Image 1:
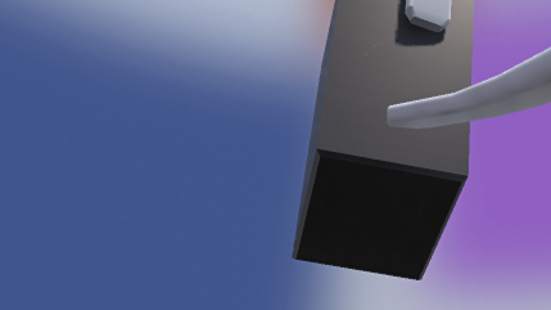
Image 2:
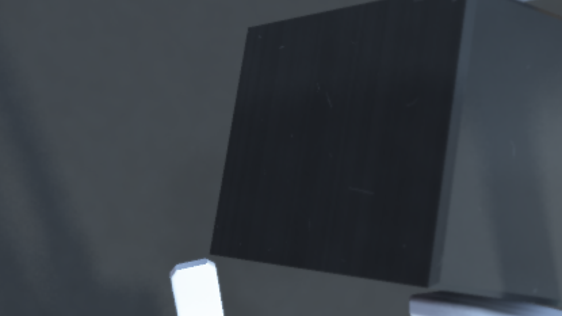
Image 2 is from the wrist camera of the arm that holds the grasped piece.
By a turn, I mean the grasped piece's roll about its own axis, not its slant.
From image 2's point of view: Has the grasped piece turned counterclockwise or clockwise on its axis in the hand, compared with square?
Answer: Clockwise

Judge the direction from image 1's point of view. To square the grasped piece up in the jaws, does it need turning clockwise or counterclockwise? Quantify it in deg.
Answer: 11 degrees clockwise

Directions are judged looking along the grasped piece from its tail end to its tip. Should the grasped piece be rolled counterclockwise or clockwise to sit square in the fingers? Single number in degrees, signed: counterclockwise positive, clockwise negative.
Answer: +11

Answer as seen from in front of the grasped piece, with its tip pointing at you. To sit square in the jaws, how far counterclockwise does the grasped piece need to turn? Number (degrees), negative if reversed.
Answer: -11
